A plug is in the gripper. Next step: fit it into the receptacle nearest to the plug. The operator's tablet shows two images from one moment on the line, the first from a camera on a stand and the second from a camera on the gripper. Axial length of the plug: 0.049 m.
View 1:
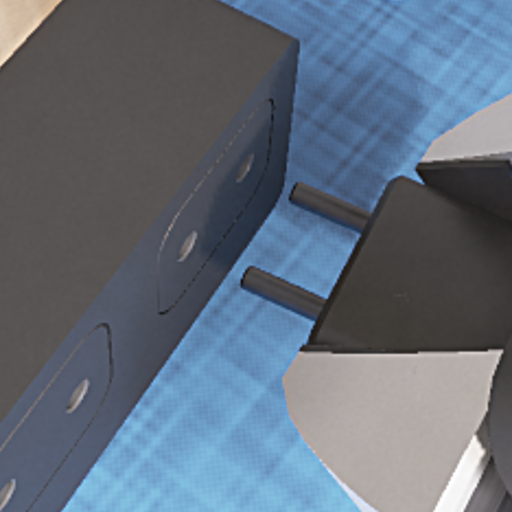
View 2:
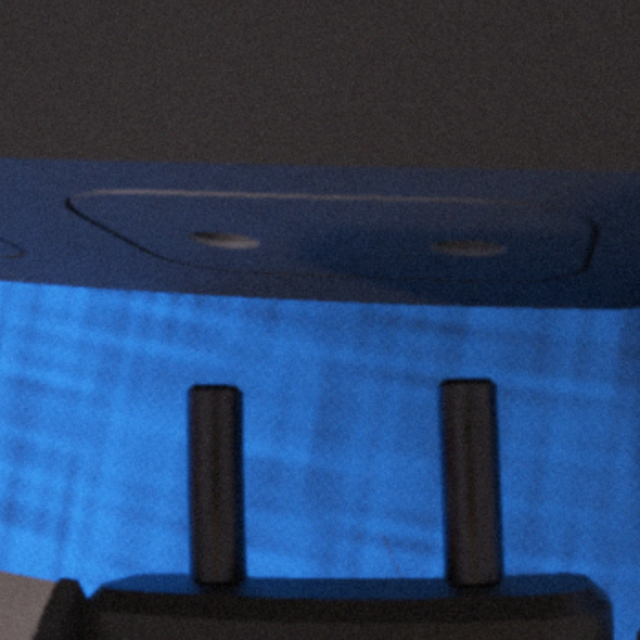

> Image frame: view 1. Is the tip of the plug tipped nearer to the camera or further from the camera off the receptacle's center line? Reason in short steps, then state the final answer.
If it were straight, the plug would be seen about 77° from end-on
It's seen about 79° from end-on
Its tail end leans 79 - 77 = 2° further from the camera, so its tip points nearer to the camera
=> Nearer

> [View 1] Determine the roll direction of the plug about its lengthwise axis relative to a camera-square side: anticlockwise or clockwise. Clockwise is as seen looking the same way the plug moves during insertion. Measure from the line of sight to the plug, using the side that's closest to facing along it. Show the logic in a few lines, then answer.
Across its tip, its midline runs from (239, 285) to (298, 182)
Square to the camera, that would run from (241, 295) to (296, 171)
So it's rolled about 30° clockwise
=> Clockwise

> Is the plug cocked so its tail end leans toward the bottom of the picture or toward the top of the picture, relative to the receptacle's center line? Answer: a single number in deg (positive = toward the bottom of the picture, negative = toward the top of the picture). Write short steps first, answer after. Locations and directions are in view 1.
Tip at (269, 232)
30 mm back along its center line: (428, 303)
If it were straight, that would be at (422, 315)
The difference has a component of 13.2 px toward the top of the picture
At about 6.01 px/mm, that's 13.2 / 6.01 = 2.2 mm
Its tail end leans asin(2.2 / 30) = 4° that way, so its tip points toward the bottom of the picture
=> -4

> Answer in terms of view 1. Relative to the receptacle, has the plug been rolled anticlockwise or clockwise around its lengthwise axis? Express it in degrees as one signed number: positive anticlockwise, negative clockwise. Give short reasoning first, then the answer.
Across its tip, its midline runs from (239, 285) to (298, 182)
Matched to the receptacle, that would run from (239, 285) to (298, 182)
So it's rolled about 0°
=> 0

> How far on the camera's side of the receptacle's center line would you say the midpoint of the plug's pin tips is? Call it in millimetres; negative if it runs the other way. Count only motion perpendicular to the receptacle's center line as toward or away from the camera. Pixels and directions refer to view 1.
-0.2
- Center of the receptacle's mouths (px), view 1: (216, 206)
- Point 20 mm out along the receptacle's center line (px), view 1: (316, 259)
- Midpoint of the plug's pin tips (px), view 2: (337, 383)
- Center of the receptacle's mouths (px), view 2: (342, 244)
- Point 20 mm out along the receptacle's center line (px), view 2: (326, 511)
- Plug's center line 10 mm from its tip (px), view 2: (341, 518)
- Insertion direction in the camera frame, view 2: [0.04, -0.96, 0.29]
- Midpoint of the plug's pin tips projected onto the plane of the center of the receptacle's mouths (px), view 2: (346, 245)
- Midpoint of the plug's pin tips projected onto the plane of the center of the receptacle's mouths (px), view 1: (217, 205)
